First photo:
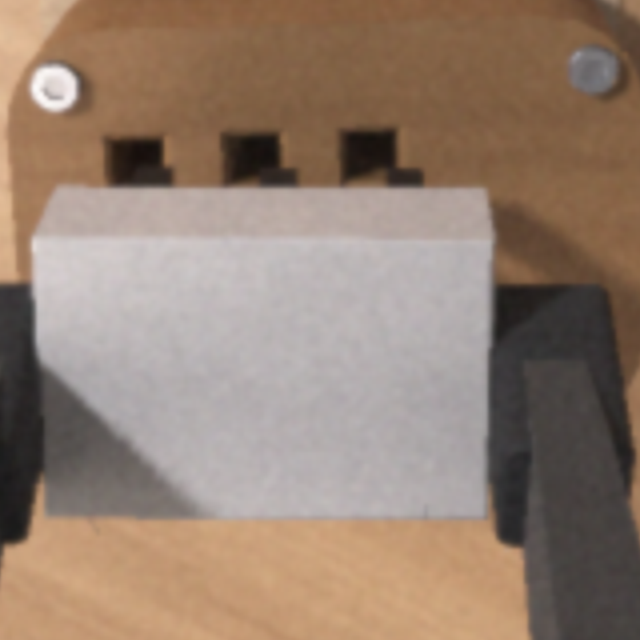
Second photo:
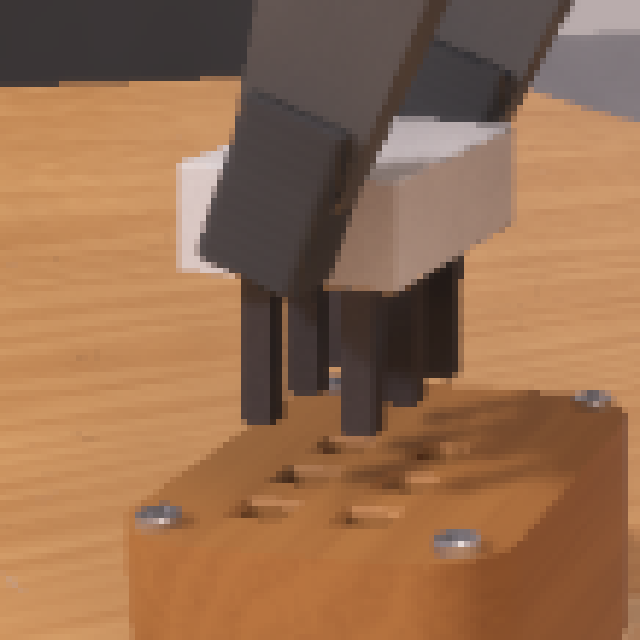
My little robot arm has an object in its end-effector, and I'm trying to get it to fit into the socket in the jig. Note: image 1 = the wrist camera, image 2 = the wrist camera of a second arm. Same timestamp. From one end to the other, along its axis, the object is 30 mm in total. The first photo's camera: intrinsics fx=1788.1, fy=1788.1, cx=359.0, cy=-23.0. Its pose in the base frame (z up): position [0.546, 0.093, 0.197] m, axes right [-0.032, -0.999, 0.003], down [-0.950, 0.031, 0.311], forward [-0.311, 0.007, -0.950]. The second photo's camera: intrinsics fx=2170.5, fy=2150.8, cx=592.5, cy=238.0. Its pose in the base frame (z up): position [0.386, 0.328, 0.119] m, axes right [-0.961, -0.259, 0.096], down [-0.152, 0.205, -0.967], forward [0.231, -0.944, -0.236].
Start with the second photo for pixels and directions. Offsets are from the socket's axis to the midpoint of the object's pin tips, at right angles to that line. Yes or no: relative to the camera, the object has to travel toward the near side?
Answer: Yes

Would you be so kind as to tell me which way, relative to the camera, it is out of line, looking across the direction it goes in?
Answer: Away from the camera

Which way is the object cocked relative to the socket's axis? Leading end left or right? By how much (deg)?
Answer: Left, 2 degrees
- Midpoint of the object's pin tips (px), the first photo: [280, 242]
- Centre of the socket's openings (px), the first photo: [257, 218]
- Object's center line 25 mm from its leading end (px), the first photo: [267, 356]
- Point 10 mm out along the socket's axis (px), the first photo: [251, 252]
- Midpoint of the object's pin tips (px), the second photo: [355, 396]
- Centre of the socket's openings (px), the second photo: [354, 479]
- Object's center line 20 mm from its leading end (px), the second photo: [356, 228]
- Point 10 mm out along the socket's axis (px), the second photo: [352, 396]
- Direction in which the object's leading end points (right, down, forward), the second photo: [-0.02, 0.98, 0.22]
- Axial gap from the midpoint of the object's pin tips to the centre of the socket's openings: 9.1 mm
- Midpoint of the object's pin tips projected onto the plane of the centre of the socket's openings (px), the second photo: [358, 471]
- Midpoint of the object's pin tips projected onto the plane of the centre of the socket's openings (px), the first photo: [284, 211]
